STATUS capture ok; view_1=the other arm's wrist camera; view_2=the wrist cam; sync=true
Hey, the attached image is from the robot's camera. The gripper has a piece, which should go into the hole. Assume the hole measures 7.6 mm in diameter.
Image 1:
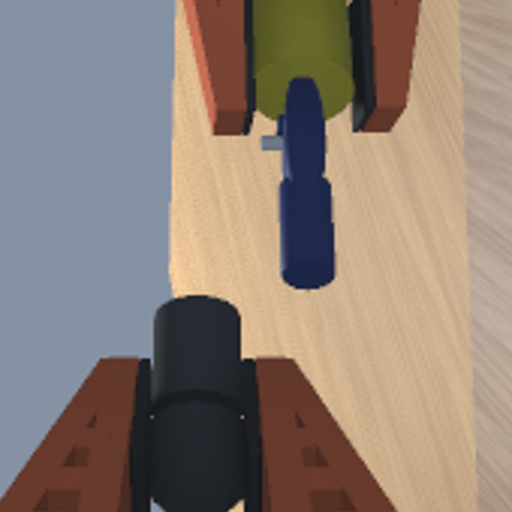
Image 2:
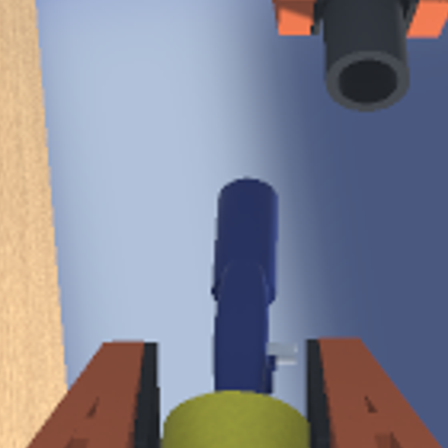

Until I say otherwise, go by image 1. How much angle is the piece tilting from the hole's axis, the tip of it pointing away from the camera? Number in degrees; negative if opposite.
0

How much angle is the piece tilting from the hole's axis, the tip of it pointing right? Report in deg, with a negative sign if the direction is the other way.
-1

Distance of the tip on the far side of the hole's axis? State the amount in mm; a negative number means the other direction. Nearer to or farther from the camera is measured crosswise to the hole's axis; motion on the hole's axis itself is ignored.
9.1

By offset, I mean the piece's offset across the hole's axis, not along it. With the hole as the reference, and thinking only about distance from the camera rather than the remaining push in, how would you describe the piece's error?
Further from the camera than the target
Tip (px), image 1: (308, 275)
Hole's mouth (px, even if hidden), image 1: (197, 318)
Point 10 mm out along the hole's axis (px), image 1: (197, 250)
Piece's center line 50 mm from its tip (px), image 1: (298, 8)
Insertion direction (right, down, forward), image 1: [0.00, 0.76, -0.66]
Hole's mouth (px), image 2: (367, 81)
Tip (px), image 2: (248, 197)
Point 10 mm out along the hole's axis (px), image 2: (371, 140)
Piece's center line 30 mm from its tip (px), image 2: (238, 412)
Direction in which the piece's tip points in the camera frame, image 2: [0.04, -0.66, 0.75]
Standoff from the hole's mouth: 11.9 mm
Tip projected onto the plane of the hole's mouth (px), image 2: (249, 127)
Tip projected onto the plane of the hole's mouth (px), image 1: (313, 354)

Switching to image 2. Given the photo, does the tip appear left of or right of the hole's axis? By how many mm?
Left, 15.0 mm

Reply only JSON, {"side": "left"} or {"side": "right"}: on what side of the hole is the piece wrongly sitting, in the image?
{"side": "left"}
